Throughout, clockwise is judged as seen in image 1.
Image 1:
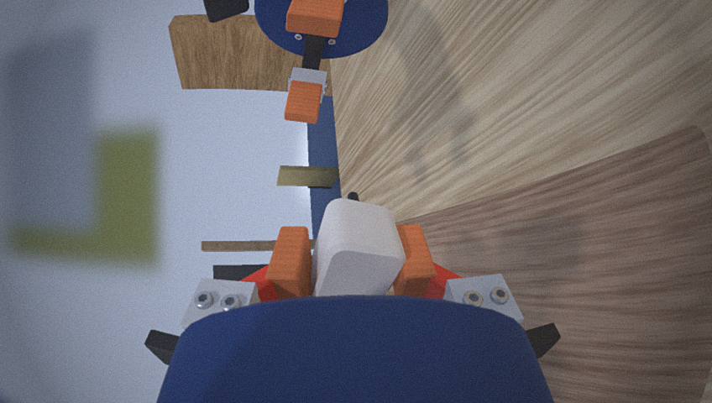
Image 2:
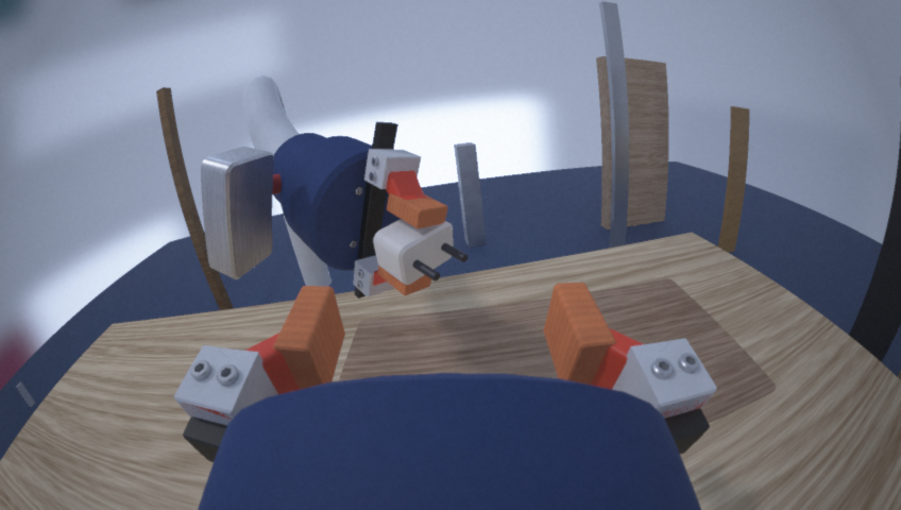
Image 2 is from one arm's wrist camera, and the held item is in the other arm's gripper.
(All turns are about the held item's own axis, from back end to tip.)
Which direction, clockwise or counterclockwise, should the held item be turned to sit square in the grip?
counterclockwise

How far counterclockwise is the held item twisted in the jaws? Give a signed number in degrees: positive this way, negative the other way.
-17
